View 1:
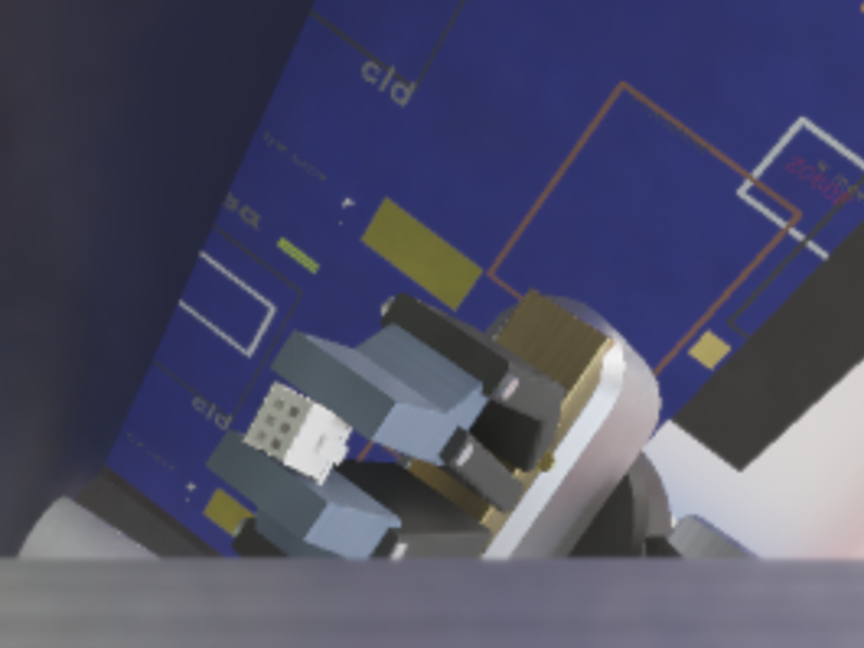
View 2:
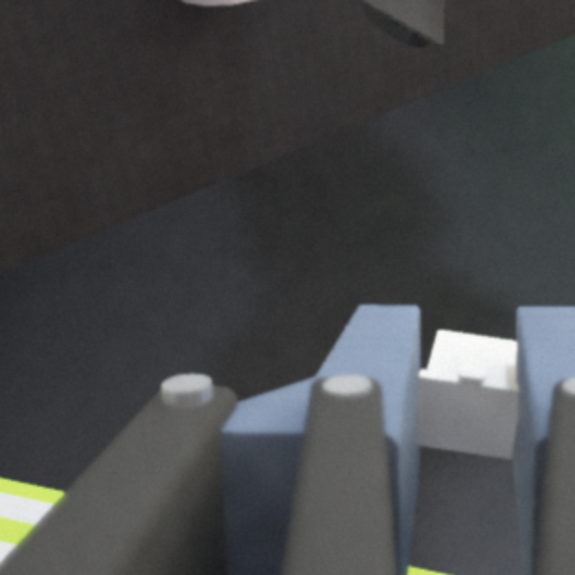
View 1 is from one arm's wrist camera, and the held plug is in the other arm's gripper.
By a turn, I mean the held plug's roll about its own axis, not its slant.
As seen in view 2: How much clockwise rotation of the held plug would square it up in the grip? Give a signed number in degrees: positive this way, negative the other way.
-7
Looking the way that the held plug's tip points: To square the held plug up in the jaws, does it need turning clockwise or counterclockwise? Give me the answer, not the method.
Counterclockwise
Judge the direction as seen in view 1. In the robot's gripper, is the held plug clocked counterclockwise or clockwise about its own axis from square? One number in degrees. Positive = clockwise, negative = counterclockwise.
-7
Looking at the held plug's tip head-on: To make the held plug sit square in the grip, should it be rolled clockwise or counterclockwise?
Clockwise
